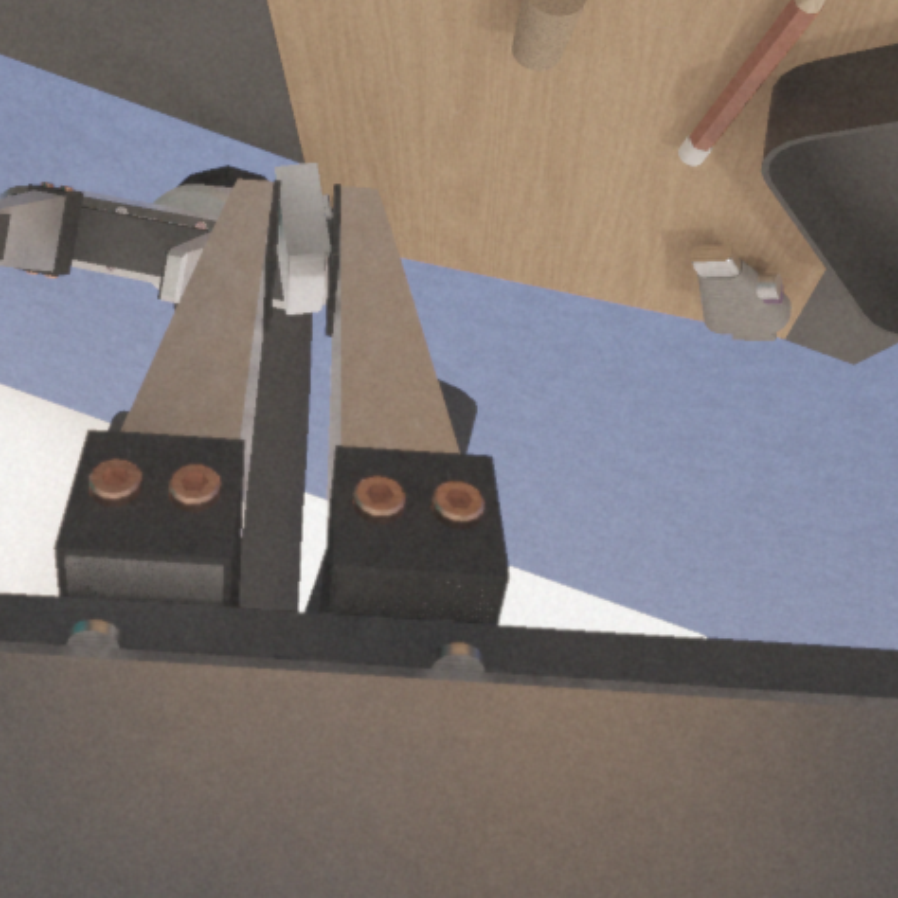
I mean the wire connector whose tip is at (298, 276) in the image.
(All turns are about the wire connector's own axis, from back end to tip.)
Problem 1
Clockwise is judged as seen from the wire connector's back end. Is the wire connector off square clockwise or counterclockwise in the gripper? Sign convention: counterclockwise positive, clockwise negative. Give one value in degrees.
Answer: 11
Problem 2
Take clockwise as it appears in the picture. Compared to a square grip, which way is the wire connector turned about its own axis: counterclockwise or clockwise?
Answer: Counterclockwise
